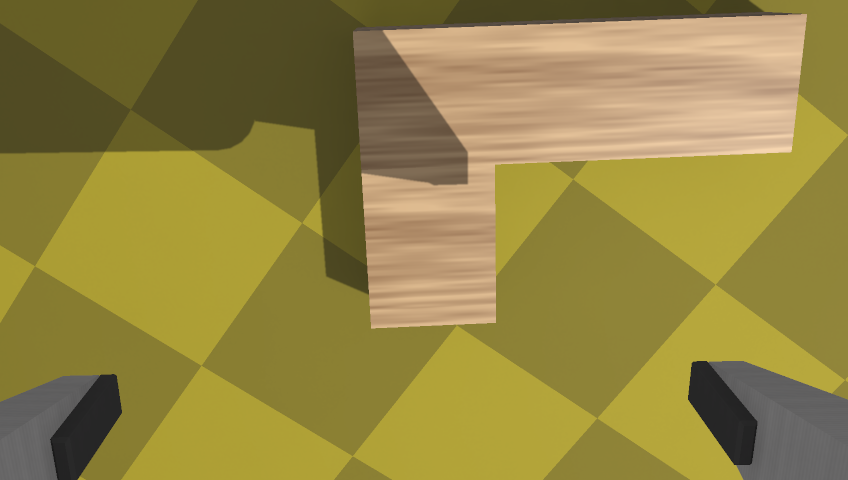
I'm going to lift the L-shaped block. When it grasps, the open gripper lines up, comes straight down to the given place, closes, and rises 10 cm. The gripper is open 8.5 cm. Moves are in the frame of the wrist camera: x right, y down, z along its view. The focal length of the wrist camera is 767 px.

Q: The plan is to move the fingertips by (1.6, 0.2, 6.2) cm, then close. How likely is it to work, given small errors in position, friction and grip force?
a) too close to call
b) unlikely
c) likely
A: b
